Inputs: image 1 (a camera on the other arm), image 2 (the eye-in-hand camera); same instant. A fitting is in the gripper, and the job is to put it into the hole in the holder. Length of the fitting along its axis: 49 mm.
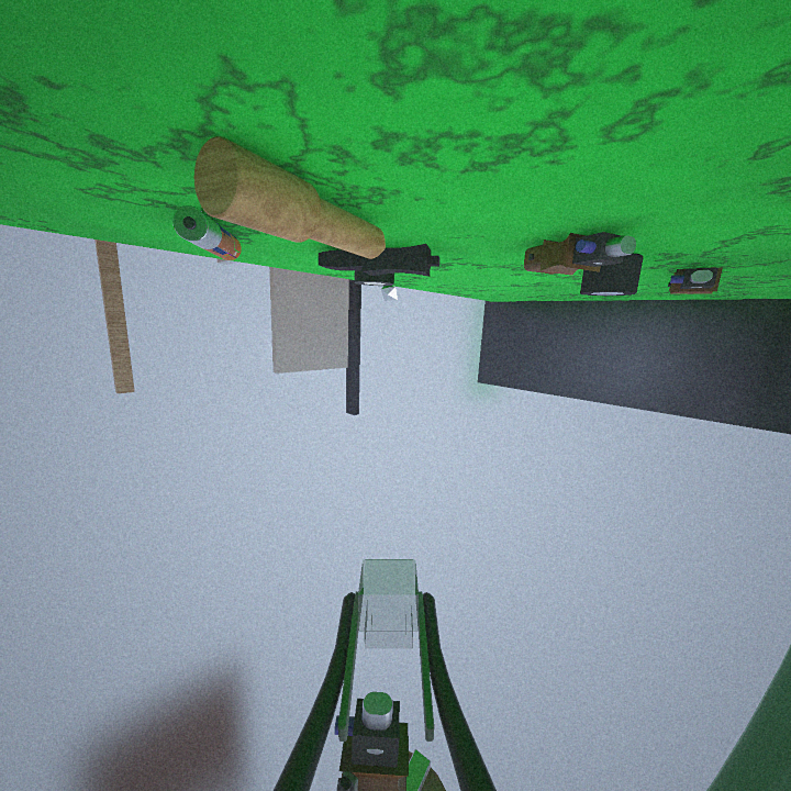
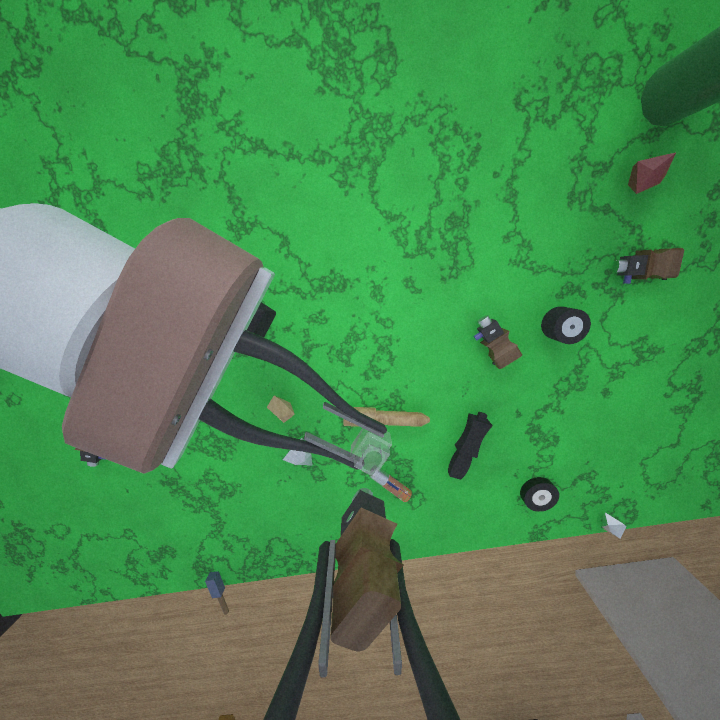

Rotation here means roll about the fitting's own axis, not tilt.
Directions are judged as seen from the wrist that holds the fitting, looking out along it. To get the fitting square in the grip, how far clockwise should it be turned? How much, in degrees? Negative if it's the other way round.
-31
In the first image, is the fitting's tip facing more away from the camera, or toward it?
Toward
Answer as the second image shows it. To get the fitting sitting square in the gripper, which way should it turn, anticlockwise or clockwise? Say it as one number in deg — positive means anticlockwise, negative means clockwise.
31
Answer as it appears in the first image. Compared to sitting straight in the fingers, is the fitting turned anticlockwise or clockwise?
Anticlockwise
